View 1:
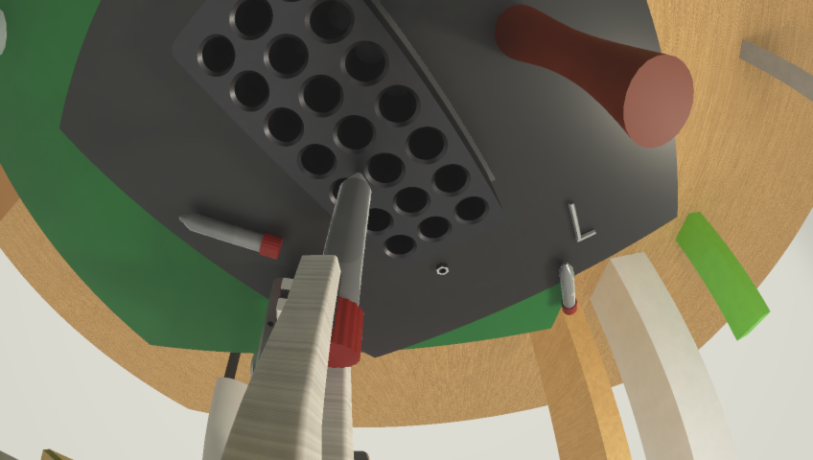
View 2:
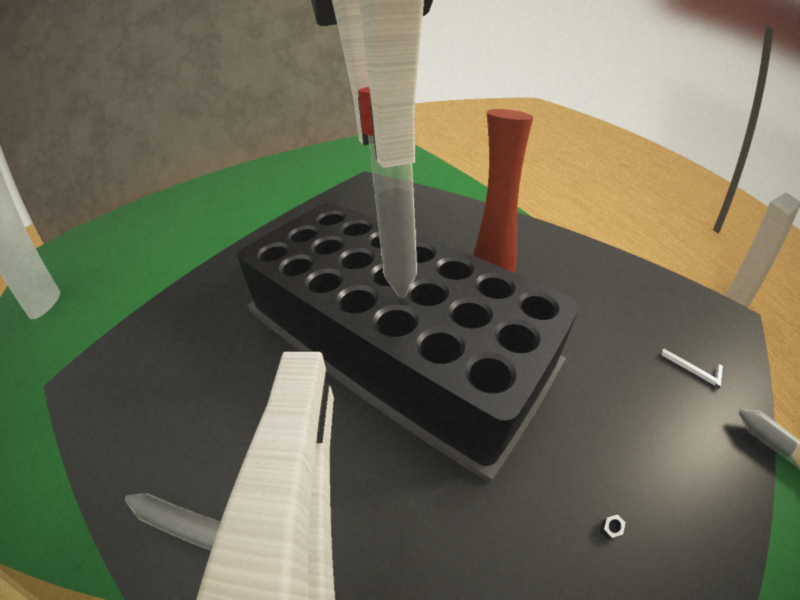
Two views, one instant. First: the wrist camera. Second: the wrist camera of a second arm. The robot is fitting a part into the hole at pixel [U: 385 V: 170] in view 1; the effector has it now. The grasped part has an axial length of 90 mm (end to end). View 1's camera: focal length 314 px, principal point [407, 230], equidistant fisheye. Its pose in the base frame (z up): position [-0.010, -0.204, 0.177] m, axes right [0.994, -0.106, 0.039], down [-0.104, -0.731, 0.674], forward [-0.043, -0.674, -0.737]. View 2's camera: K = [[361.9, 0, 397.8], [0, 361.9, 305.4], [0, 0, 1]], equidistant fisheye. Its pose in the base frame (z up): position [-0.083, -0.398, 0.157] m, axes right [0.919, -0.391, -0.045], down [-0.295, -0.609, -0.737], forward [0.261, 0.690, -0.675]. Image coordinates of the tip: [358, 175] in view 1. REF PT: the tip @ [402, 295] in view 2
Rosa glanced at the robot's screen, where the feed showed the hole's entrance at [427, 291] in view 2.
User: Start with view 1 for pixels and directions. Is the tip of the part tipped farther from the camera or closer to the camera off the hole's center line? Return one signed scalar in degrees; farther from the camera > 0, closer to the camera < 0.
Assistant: 0
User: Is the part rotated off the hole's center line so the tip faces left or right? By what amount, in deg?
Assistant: 1° right
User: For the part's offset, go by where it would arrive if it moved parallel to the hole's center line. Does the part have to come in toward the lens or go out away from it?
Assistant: in
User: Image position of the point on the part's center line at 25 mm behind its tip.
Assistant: [352, 208]
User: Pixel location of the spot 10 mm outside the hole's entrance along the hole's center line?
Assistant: [384, 182]
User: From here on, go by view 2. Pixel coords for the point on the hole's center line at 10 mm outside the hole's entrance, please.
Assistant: [428, 274]
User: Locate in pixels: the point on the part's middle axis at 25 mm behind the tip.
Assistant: [398, 249]
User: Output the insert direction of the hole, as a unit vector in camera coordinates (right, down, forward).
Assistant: [0.04, 0.74, 0.67]
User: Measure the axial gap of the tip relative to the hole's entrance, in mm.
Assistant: 2.1
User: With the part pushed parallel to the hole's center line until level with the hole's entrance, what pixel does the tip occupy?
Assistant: [402, 299]
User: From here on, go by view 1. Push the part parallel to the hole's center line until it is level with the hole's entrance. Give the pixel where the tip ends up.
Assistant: [358, 173]
